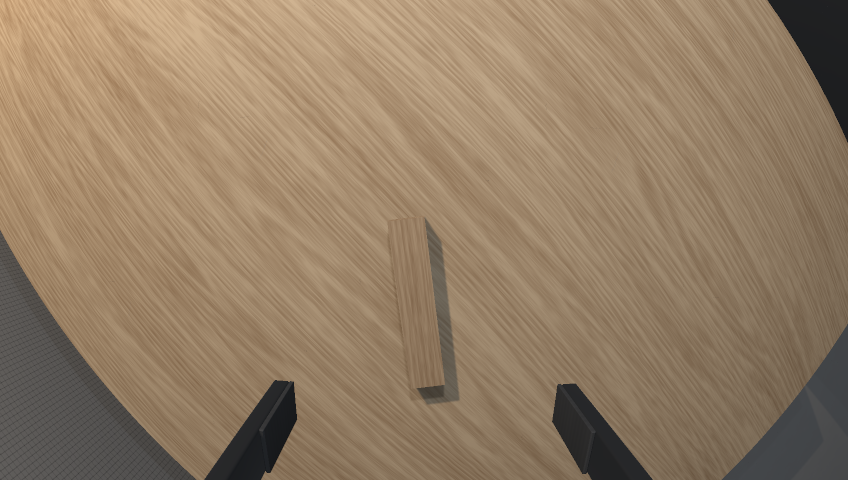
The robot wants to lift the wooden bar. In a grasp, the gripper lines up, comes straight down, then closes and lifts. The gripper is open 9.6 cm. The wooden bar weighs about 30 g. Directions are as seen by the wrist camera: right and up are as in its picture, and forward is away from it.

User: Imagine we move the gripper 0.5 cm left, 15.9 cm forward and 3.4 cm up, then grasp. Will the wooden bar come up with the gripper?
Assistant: Yes.

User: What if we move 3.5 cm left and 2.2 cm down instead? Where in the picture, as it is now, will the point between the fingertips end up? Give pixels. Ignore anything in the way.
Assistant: (334, 455)

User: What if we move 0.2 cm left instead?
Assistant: (420, 406)

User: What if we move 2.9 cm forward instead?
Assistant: (425, 381)

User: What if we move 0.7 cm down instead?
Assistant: (426, 424)

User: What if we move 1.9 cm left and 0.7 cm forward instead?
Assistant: (375, 399)

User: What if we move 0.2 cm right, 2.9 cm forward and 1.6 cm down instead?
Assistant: (430, 415)

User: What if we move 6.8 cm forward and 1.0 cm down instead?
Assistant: (425, 374)

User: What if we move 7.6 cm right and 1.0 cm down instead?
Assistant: (619, 417)
